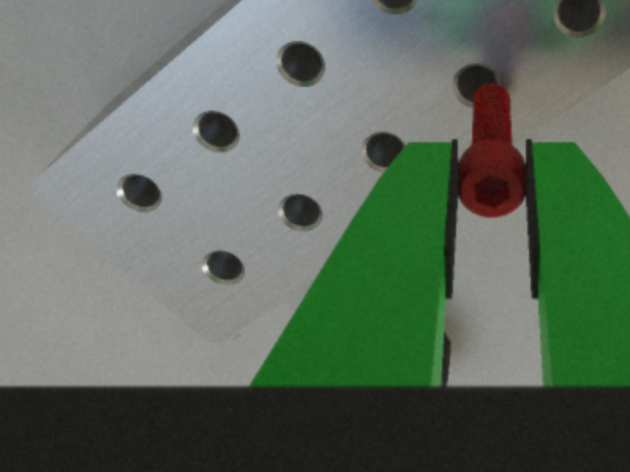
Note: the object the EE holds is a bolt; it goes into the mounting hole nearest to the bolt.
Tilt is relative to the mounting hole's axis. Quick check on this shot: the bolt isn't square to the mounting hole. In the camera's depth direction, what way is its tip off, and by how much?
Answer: Toward the camera, 2°
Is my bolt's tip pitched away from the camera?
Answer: No.
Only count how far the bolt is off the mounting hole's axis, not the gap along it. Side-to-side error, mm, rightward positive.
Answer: 2.6 mm
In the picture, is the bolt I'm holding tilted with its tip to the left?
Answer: Yes
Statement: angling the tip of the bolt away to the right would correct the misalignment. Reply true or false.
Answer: true
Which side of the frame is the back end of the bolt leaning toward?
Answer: Right
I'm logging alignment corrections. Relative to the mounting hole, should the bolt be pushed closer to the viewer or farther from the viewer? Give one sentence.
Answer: It should be pushed closer to the viewer.
